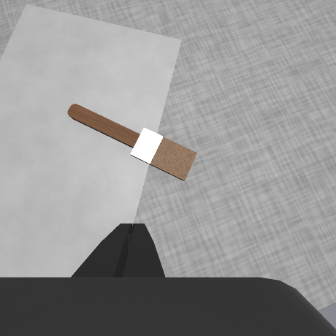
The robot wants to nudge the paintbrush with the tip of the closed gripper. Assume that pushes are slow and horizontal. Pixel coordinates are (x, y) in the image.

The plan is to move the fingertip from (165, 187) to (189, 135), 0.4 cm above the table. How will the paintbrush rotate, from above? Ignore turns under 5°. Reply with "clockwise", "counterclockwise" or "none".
counterclockwise
